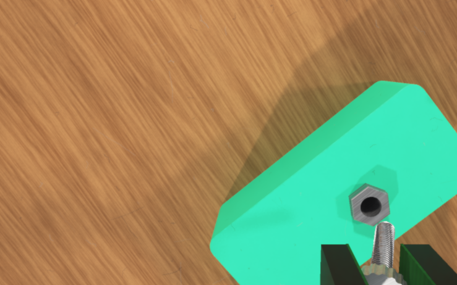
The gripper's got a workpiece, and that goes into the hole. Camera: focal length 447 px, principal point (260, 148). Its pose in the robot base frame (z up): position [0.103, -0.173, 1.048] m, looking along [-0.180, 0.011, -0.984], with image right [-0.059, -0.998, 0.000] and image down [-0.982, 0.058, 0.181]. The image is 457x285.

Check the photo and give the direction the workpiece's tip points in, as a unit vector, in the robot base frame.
[0.14, -0.31, -0.94]

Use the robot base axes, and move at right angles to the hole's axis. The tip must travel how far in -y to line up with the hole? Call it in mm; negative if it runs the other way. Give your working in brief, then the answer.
Move right ≈ 0.5 mm, along [-0.06, -1.00, 0.00]
Move down in the image ≈ -0.6 mm, along [-1.00, 0.06, 0.00]
y: 0.5 × -1.0 + -0.6 × 0.06 = -0.5 mm
So: 0.5

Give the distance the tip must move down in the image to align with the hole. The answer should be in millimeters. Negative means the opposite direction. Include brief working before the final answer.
Tip at (385, 229), hole at (371, 206)
Gap along the axis ≈ 20.7 mm
Pushed straight in, it lands at (369, 208)
Its miss has a component of 1.7 px down in the image
Scale that way ≈ 2.67 px/mm
Offset = 1.7 / 2.67 = 0.6 mm
So: -0.6

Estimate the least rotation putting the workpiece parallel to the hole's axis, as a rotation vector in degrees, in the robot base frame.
[18, 8, 0]

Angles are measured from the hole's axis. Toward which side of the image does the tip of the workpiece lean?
Right

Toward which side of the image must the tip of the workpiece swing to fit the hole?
Left

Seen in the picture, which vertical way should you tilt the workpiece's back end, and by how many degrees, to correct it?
Up, 9°

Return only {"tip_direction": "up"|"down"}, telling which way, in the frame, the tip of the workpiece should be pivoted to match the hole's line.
{"tip_direction": "down"}

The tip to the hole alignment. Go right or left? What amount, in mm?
Right, 0.5 mm
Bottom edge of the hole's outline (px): (370, 217)
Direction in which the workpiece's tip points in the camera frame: [0.30, -0.33, 0.90]
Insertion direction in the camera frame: [0.00, -0.18, 0.98]
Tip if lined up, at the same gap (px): (387, 227)
